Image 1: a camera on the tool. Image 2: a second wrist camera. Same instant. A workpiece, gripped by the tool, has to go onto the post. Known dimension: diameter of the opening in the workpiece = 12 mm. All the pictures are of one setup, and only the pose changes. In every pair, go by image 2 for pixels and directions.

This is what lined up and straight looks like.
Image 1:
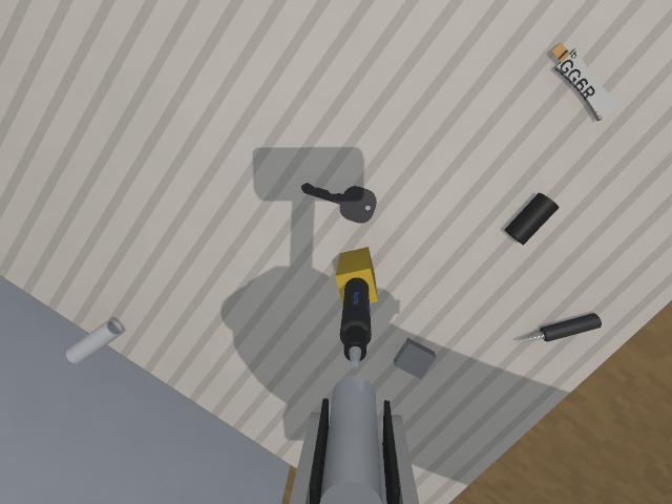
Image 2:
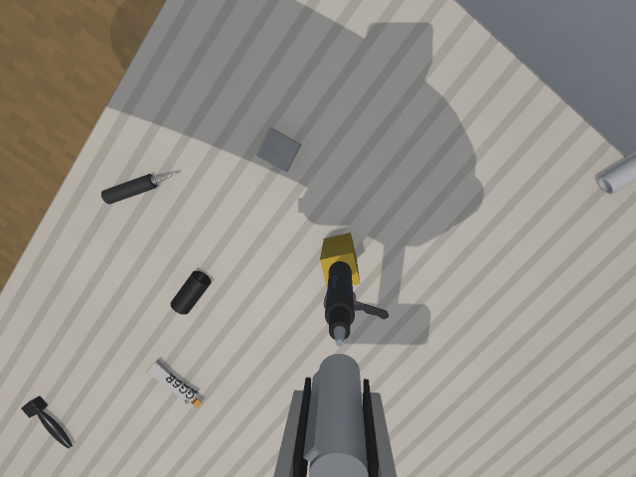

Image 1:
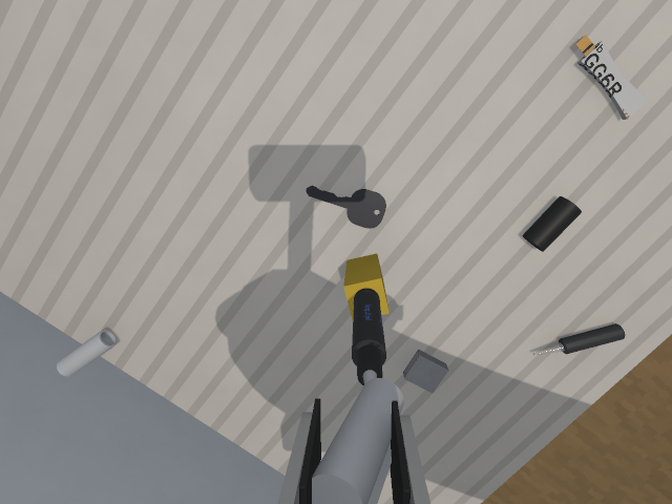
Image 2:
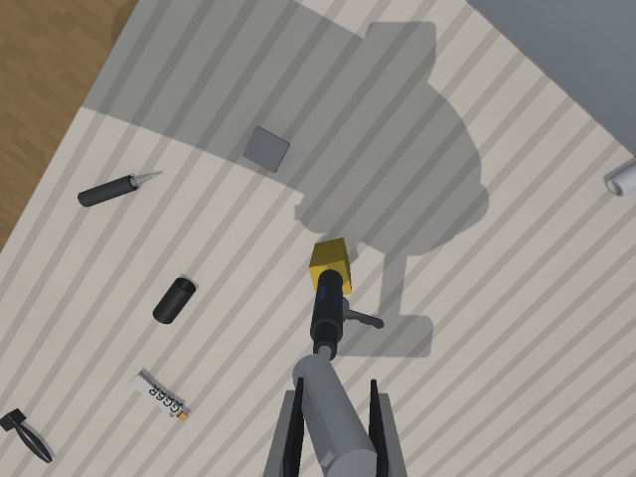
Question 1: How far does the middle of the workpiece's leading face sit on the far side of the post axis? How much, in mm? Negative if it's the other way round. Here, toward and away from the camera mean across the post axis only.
0.7
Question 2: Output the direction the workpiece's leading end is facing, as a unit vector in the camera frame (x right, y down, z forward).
[-0.28, -0.26, 0.92]

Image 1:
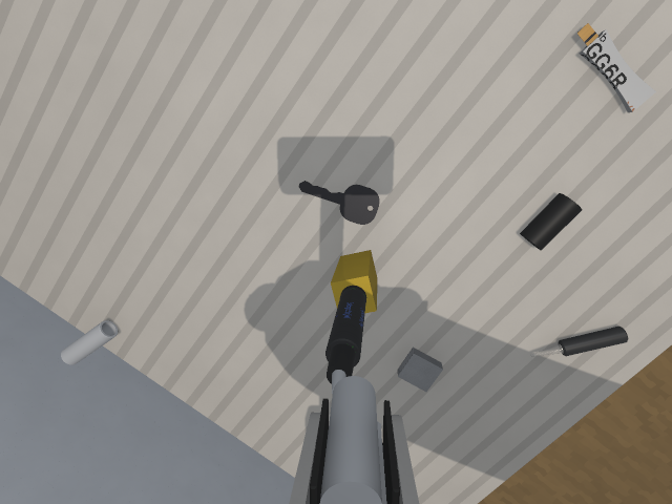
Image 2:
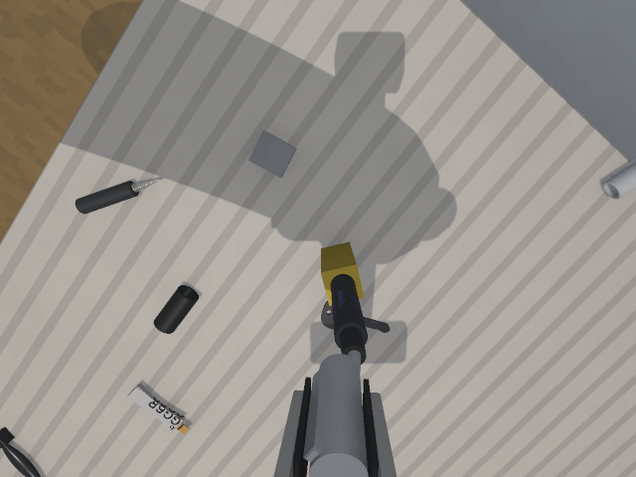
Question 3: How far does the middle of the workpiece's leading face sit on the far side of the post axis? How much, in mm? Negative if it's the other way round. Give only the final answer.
-1.1
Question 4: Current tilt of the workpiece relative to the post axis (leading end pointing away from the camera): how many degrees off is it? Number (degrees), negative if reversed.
-1
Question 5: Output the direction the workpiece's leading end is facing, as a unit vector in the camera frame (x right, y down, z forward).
[0.04, -0.26, 0.97]
